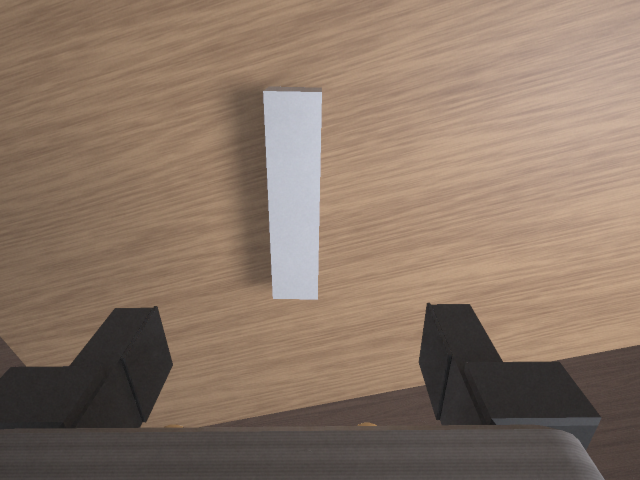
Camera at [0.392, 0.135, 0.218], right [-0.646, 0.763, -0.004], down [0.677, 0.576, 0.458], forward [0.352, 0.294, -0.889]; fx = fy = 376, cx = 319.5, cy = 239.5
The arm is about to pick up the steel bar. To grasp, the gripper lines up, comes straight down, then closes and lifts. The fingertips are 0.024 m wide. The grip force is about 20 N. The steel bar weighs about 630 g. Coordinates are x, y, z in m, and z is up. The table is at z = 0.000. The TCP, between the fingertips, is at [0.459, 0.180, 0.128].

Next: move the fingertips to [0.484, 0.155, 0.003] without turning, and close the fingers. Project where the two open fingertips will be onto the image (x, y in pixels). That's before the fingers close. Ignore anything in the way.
[182, 199] and [313, 197]

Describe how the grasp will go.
A finger hits the steel bar on the way in.

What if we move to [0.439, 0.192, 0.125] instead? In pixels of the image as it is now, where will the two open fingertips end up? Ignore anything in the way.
[232, 311] and [492, 308]
